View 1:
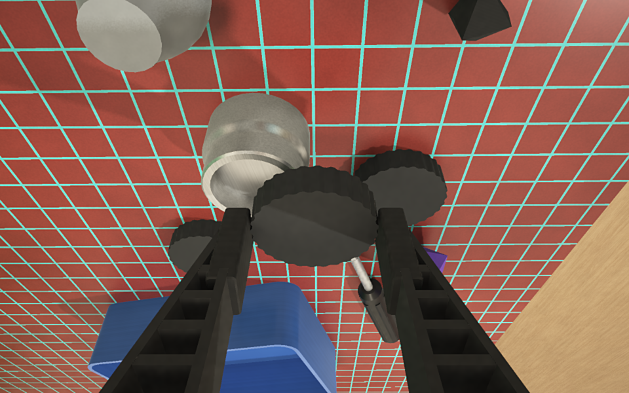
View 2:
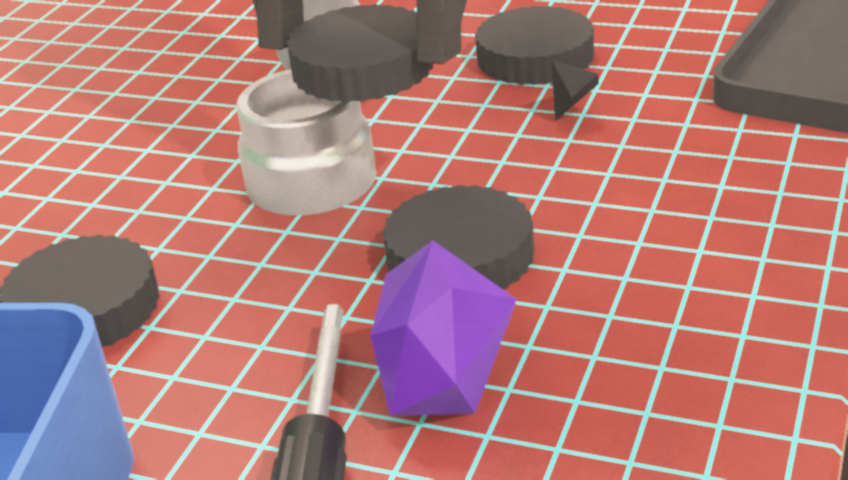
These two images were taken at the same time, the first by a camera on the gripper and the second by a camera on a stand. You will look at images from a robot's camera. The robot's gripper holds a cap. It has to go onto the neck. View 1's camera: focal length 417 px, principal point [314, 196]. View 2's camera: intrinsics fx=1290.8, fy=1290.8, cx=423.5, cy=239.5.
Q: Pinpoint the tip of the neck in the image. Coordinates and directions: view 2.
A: [297, 94]

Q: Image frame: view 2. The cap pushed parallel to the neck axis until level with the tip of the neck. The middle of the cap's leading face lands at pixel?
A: [367, 99]

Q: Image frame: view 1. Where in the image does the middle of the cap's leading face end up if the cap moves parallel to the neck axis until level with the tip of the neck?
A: [314, 186]

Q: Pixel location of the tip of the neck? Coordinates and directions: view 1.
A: [252, 189]

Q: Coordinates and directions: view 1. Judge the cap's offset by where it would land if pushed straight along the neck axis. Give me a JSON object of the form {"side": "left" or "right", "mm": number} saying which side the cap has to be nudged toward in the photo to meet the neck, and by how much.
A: {"side": "left", "mm": 23.4}

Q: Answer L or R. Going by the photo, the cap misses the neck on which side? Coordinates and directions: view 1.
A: R

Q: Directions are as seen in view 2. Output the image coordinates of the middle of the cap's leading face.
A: [363, 67]

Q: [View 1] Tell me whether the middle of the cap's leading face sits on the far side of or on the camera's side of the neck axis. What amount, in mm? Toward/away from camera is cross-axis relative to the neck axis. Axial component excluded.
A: 4.3 mm to the camera's side

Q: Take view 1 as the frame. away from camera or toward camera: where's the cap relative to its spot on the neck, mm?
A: toward camera, 4.3 mm

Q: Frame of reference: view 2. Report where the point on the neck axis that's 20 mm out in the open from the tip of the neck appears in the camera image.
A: [287, 37]

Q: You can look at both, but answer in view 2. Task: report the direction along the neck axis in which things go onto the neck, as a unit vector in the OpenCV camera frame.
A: [0.09, 0.82, 0.56]

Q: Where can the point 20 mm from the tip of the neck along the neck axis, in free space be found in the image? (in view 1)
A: [247, 231]

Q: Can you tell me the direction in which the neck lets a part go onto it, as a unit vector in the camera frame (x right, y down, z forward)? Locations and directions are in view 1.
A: [0.00, -0.76, 0.65]

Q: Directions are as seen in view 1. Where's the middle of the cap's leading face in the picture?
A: [314, 208]

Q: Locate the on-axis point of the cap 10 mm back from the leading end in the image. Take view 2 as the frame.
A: [359, 38]

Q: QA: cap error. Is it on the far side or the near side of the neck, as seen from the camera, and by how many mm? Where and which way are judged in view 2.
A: Near side, 9.6 mm

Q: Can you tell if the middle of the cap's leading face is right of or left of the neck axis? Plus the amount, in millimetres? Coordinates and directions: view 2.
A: 21.7 mm right

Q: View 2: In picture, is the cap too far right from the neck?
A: Yes
